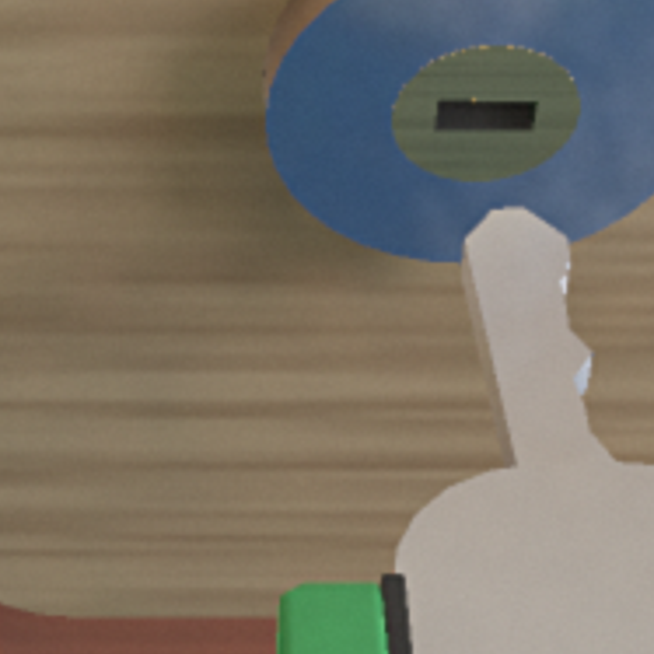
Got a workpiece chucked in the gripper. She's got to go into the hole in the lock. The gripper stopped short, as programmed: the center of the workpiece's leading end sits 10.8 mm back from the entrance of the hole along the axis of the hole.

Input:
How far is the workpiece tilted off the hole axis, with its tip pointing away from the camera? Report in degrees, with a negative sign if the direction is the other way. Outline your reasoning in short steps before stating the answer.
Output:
If it were straight, the workpiece would be seen about 48° from end-on
It's seen about 38° from end-on
Its rear end leans 48 - 38 = 10° towards the camera, so its tip points away from the camera
=> 10
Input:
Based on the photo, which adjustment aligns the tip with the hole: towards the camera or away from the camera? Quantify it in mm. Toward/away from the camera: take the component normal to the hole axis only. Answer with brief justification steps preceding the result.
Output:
Tip at (506, 225), hole at (485, 115)
Gap along the axis ≈ 10.8 mm
Pushed straight in, it lands at (489, 104)
Its miss has a component of 10.8 px towards the camera
Scale that way ≈ 10.97 px/mm
Offset = 10.8 / 10.97 = 1.0 mm
=> 1.0 mm away
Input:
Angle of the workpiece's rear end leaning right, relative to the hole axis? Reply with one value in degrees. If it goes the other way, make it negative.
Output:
4
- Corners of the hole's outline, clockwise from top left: (438, 99), (538, 100), (532, 131), (433, 130)
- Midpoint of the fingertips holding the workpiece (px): (618, 625)
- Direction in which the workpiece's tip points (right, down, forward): [-0.03, -0.64, 0.76]
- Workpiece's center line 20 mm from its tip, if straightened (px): (543, 488)
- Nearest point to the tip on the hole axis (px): (502, 237)
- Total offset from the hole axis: 1.0 mm
